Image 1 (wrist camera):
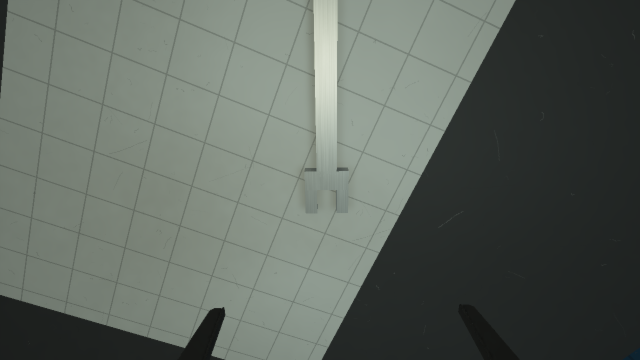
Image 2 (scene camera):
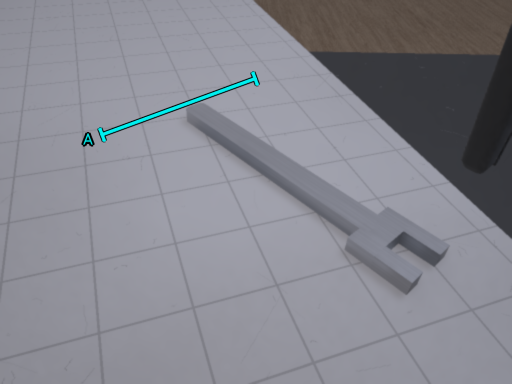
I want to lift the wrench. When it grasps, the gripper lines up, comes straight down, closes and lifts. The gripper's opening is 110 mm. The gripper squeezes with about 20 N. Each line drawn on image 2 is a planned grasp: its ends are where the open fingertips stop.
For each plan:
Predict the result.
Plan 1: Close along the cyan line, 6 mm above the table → The fingers miss it, and close on air.
